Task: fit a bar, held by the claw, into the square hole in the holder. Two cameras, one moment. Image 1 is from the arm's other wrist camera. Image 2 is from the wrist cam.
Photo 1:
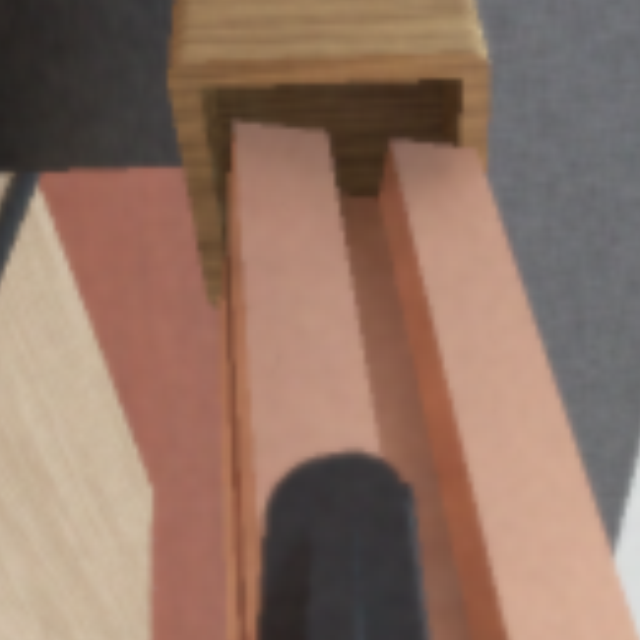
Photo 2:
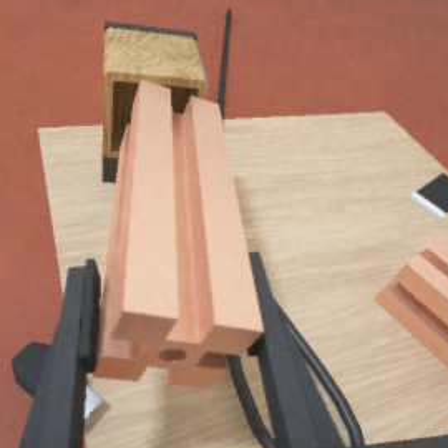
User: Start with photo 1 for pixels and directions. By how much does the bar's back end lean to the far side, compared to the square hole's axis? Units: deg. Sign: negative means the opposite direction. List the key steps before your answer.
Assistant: If it were straight, the bar would be seen about 38° from end-on
It's seen about 33° from end-on
Its back end leans 38 - 33 = 5° to the near side, so its leading end points to the far side
Answer: -5

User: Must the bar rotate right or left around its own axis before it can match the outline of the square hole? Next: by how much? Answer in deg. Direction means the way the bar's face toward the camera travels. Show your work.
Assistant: Across its leading end, its midline runs from (225, 229) to (452, 249)
Matched to the square hole, that would run from (226, 248) to (455, 231)
So it's rolled about 11° right
Answer: 11 deg left

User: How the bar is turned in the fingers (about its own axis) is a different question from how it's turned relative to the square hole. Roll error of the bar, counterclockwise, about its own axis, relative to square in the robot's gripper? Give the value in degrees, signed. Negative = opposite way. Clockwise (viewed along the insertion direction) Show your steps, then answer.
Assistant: Across its leading end, its midline runs from (225, 229) to (452, 249)
Square in the fingers, that would run from (230, 264) to (453, 214)
So it's rolled about 21° clockwise
Answer: -21

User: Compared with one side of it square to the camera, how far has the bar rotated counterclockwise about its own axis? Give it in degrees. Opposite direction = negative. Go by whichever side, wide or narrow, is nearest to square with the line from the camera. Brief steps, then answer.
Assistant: Across its leading end, its midline runs from (225, 229) to (452, 249)
Square to the camera, that would run from (227, 256) to (454, 223)
So it's rolled about 16° clockwise
Answer: -16

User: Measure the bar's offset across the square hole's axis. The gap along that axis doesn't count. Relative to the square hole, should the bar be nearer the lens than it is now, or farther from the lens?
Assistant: Nearer

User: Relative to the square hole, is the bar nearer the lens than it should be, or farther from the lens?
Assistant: Farther

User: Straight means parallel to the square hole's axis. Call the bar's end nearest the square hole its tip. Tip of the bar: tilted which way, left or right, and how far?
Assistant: 3° to the left

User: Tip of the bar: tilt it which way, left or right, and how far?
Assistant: 3° to the right
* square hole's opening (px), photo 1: (339, 192)
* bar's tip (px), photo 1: (342, 239)
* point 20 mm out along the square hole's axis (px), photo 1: (347, 294)
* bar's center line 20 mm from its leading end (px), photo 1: (357, 332)
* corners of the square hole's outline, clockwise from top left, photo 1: (198, 87), (462, 78), (456, 280), (230, 292)
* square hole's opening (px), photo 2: (153, 121)
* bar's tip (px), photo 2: (167, 126)
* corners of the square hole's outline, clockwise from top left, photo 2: (113, 80), (199, 88), (185, 154), (110, 150)
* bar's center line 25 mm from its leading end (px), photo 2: (168, 165)
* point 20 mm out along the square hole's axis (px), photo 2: (156, 154)
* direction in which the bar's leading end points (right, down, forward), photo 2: [-0.06, -0.71, 0.71]
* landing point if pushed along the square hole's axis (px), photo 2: (167, 122)
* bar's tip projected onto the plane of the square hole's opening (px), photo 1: (341, 227)

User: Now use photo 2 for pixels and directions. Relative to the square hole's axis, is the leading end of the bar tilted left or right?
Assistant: right

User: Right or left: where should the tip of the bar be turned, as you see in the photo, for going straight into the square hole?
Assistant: left
